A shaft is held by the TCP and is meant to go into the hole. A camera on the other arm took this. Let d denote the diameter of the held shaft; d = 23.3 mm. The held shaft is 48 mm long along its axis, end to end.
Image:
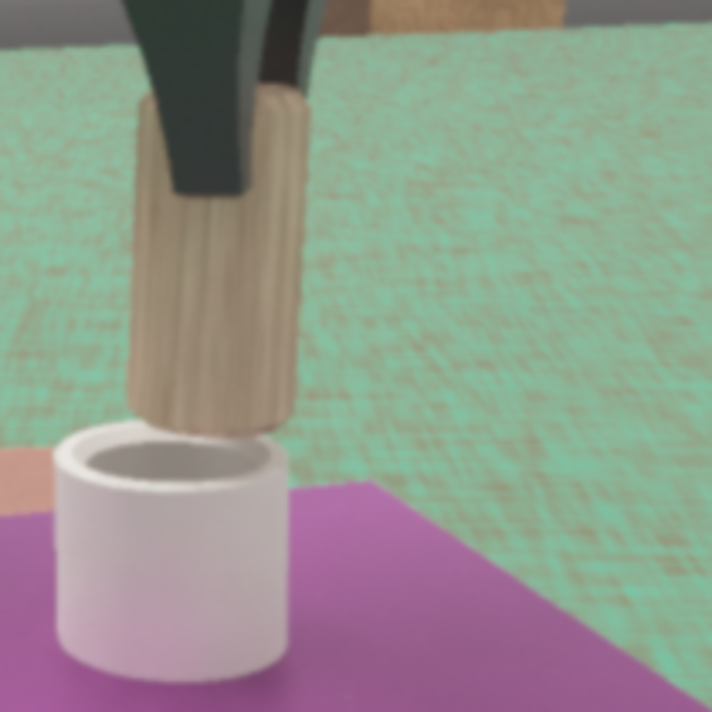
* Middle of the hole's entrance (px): (169, 452)
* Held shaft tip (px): (209, 420)
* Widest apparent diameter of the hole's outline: 172 px
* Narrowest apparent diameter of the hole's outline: 51 px
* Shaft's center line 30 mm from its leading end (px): (218, 214)
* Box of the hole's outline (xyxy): [84, 428, 257, 478]
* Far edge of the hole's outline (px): (170, 427)
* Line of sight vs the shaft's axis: 74.9°
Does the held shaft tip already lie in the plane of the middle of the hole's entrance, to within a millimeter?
No
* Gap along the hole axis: 5.2 mm
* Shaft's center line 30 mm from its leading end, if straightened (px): (208, 215)
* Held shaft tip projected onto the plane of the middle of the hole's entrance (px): (209, 455)
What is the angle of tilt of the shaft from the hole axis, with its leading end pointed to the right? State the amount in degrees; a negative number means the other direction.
-2.5
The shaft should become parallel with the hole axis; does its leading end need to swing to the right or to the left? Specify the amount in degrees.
Right, 2.5°
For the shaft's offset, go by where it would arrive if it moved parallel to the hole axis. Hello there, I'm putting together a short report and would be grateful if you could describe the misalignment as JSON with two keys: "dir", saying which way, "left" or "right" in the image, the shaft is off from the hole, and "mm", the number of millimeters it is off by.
{"dir": "right", "mm": 5.5}
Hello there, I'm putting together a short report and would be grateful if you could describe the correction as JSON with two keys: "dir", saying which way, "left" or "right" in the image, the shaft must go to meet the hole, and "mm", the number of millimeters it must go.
{"dir": "left", "mm": 5.5}
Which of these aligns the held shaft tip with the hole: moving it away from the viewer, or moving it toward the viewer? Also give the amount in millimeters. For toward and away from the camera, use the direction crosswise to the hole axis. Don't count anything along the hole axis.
Away, 1.0 mm
